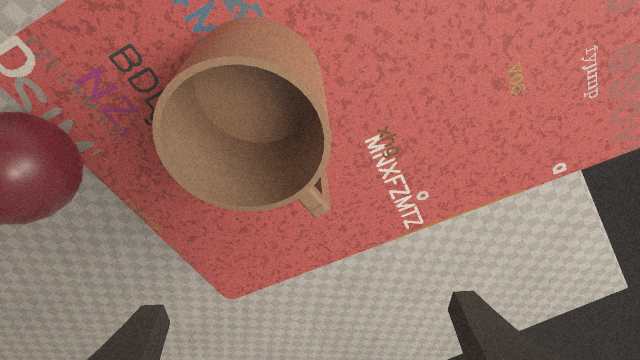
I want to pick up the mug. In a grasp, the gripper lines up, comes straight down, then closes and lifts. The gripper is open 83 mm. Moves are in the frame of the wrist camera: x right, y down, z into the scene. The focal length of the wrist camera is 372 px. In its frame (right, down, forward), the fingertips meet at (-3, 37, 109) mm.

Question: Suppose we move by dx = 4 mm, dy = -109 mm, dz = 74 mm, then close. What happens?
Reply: A finger hits the mug on the way in.
